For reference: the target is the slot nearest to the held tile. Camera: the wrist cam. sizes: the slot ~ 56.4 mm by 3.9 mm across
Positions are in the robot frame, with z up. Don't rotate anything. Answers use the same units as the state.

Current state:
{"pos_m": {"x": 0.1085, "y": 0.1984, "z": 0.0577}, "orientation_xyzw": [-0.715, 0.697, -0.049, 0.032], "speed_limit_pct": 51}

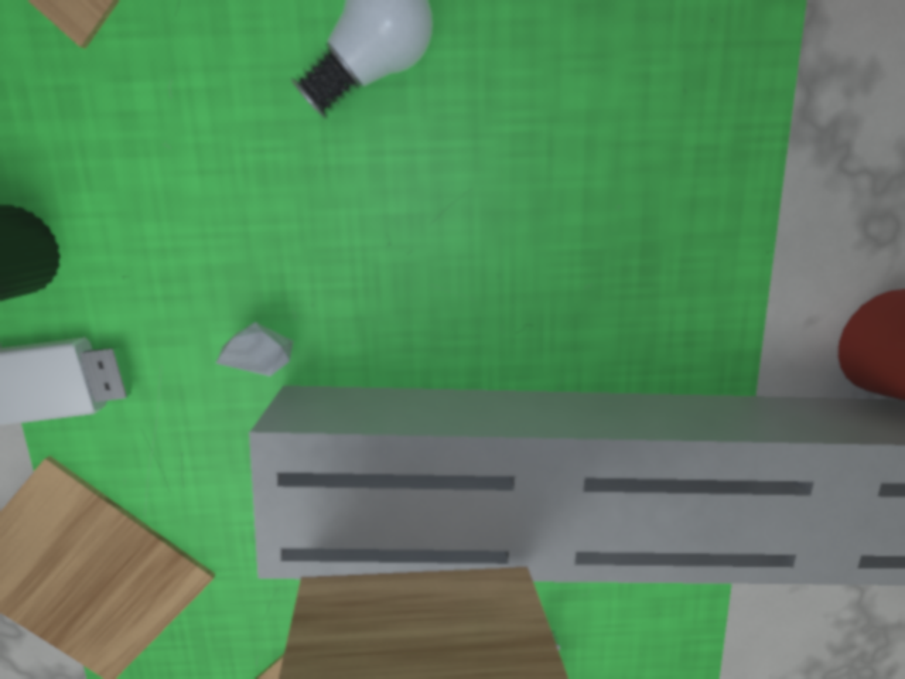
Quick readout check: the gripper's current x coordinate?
0.1085
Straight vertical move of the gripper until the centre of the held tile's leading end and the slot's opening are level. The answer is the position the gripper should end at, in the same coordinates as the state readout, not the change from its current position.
{"x": 0.1085, "y": 0.1984, "z": 0.0536}
